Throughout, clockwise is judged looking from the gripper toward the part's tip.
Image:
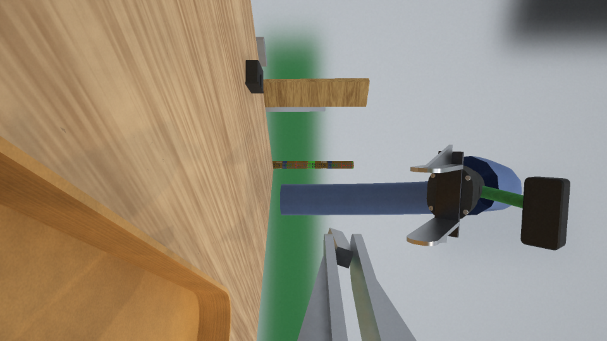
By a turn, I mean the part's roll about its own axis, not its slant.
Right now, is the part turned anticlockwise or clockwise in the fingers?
Clockwise
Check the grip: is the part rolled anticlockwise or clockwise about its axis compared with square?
Clockwise
